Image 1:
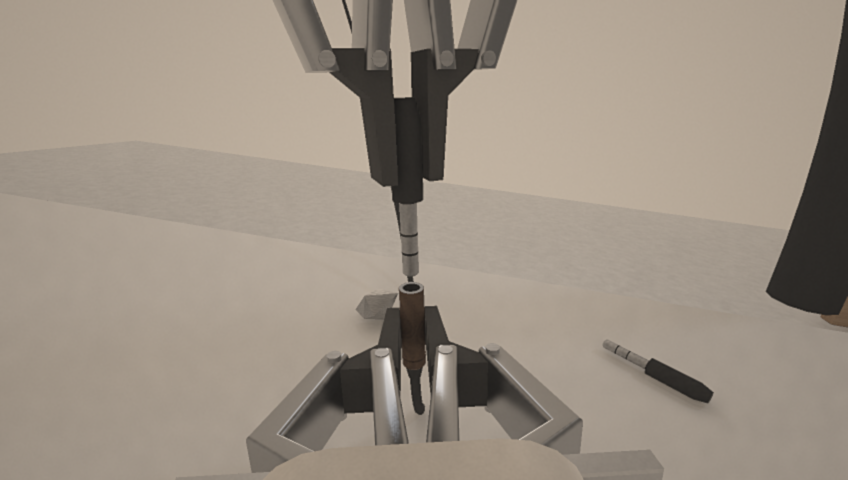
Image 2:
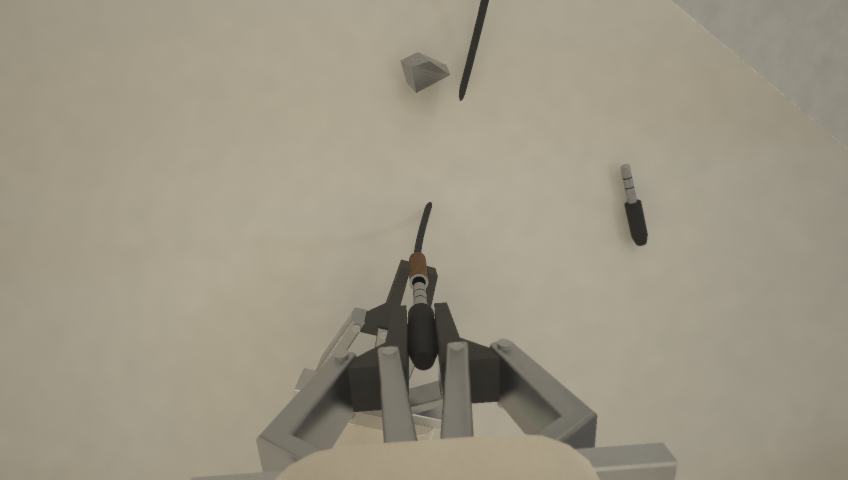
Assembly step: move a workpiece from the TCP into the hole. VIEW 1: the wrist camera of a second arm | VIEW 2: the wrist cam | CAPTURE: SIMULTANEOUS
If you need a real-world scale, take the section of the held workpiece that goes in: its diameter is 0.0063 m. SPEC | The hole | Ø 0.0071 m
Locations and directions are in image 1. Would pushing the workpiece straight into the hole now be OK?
Yes. It's lined up and straight, so guide it straight in.

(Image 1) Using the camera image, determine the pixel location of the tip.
[410, 274]

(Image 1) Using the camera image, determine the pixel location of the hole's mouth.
[411, 287]

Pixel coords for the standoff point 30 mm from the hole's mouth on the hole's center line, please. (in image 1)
[408, 214]

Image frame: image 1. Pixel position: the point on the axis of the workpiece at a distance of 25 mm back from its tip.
[408, 212]

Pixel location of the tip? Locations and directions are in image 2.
[419, 287]

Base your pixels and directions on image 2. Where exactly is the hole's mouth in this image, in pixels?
[418, 282]

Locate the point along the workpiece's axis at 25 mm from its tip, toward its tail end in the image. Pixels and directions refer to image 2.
[420, 309]

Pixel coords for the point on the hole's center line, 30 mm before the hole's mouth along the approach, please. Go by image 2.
[420, 308]

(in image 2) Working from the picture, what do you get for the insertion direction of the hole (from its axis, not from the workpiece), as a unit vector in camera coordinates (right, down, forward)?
[-0.04, -0.29, 0.96]

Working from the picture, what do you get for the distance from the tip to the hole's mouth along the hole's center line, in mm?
5.8

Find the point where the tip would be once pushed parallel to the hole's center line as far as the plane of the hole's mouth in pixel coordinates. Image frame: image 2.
[419, 282]

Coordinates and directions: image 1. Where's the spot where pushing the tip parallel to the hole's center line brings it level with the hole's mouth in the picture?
[411, 287]

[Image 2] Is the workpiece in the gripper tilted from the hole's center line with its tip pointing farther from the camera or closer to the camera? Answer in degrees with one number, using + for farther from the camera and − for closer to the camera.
0
